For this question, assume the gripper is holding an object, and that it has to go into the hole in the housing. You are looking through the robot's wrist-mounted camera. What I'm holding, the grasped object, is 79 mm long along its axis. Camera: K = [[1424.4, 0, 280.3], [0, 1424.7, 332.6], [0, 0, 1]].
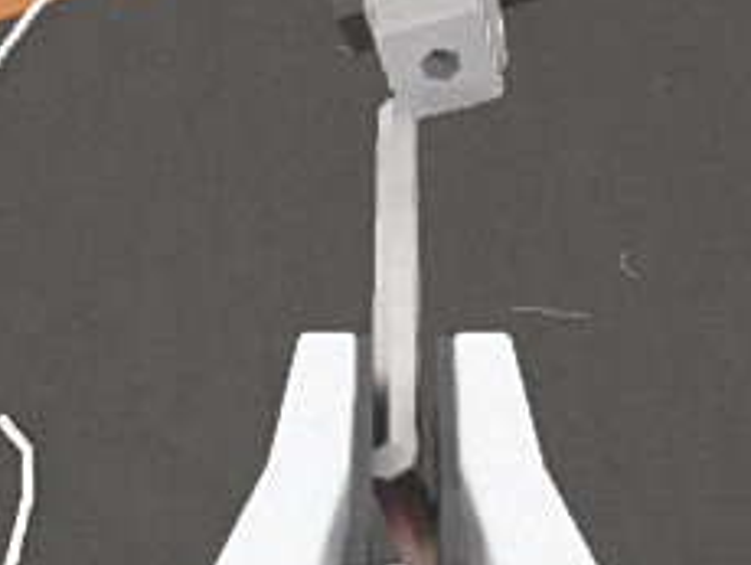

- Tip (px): x=397, y=112
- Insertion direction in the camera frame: [0.02, -0.70, 0.71]
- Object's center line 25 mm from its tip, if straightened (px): x=404, y=224
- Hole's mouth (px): x=440, y=67

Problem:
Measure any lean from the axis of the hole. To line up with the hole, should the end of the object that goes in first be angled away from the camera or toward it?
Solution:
toward

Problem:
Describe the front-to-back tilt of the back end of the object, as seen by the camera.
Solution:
Leaning toward the camera

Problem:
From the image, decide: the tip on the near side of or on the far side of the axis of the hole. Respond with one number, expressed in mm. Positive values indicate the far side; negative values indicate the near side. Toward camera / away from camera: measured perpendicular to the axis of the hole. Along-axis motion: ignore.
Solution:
3.4
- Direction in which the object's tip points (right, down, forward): [0.06, -0.62, 0.78]

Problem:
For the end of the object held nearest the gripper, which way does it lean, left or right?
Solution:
left

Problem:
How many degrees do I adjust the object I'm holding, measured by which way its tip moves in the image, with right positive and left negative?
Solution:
-1.6°
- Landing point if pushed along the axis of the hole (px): x=395, y=91
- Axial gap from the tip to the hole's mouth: 5.4 mm
